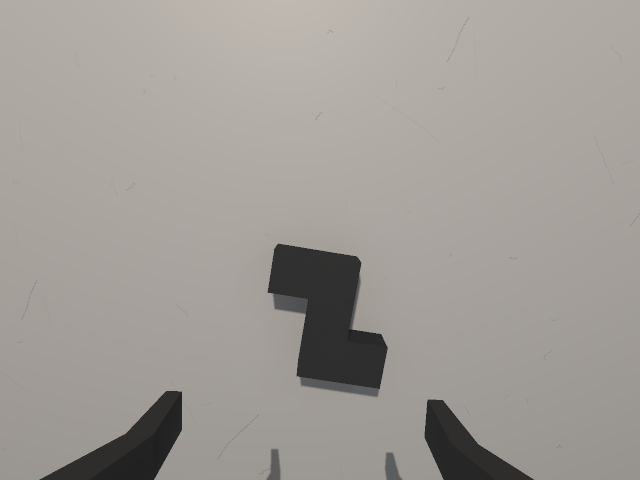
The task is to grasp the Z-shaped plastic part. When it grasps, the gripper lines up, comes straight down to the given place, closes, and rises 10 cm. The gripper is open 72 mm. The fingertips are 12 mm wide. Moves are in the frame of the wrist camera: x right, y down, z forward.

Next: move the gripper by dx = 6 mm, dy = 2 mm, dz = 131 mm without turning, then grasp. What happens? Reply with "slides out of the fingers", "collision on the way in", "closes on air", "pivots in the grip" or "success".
closes on air

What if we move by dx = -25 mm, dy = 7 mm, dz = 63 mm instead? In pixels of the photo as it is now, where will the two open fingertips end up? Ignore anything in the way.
[177, 364] and [333, 369]

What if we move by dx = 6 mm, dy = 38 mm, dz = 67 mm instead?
[247, 426] and [399, 431]

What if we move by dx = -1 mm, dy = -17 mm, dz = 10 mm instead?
[191, 343] and [414, 351]

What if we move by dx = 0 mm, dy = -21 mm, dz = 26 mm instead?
[208, 320] and [405, 327]

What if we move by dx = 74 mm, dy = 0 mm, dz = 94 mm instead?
[381, 332] and [512, 337]

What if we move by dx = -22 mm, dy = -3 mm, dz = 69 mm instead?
[189, 339] and [339, 345]

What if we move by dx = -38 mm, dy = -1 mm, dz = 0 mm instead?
[51, 408] and [296, 415]
